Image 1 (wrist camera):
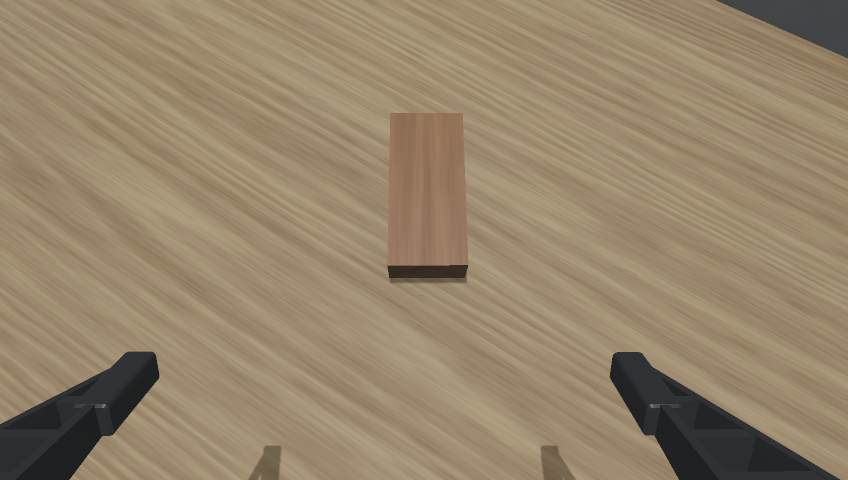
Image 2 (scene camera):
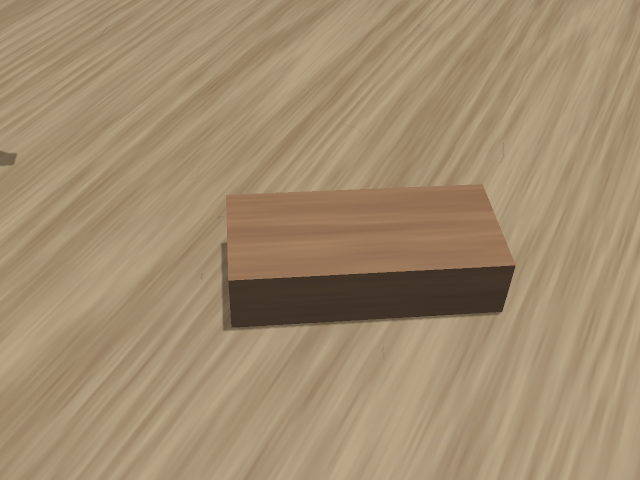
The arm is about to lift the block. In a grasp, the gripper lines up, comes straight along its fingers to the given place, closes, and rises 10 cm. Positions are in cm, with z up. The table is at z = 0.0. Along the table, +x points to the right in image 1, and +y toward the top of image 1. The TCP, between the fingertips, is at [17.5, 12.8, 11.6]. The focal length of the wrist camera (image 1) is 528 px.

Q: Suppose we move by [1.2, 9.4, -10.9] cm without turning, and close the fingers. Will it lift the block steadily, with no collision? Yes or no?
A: Yes
